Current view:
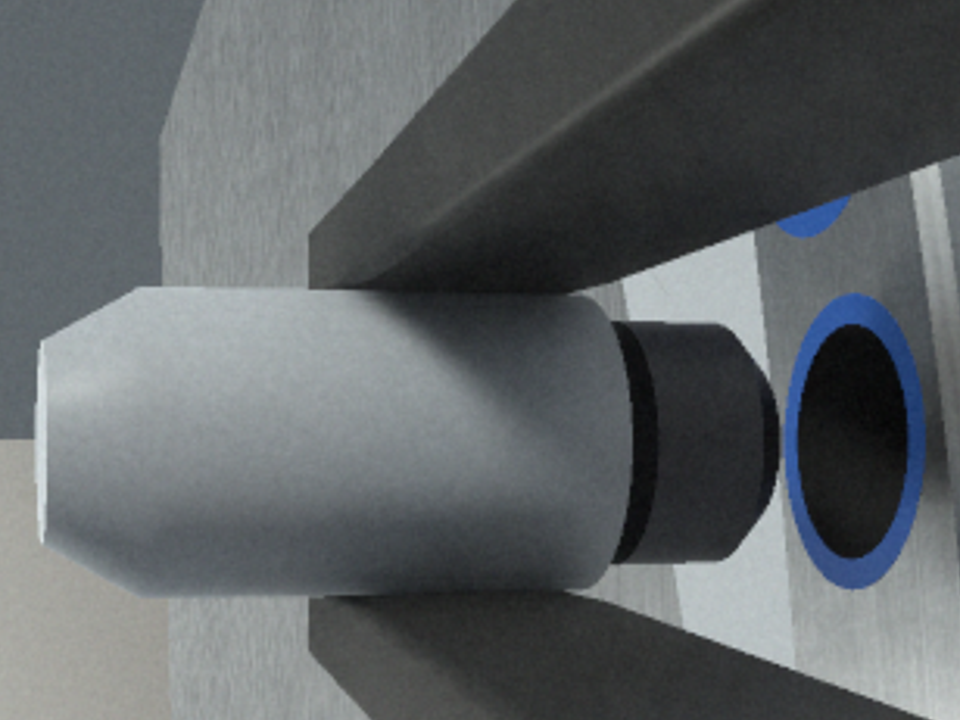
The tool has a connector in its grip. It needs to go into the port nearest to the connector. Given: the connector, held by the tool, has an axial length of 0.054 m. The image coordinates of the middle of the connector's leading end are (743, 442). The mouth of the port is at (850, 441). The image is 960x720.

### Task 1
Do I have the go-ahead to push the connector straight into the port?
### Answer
Yes. It's lined up and straight, so slide it straight in.

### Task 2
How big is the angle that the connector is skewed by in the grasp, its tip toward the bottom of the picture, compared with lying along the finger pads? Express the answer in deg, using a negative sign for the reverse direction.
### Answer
0

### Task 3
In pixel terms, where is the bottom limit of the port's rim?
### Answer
(848, 559)

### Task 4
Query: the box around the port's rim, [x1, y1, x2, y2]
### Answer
[797, 324, 908, 559]

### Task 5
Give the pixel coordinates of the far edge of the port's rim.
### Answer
(797, 441)

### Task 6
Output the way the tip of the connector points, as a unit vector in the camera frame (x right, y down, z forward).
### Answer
[0.98, 0.00, 0.19]

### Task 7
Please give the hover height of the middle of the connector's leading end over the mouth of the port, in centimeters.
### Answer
0.96 cm

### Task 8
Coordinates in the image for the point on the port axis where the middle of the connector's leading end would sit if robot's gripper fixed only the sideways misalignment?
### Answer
(743, 440)

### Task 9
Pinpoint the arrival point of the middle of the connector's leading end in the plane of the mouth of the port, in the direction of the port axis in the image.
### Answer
(850, 443)
